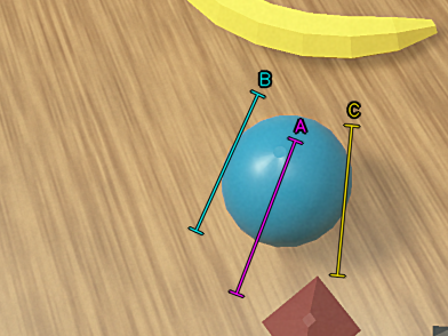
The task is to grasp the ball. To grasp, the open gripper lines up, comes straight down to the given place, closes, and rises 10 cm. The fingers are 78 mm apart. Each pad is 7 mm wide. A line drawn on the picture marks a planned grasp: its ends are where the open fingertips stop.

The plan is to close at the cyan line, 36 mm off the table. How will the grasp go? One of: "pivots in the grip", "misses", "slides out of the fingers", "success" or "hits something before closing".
slides out of the fingers
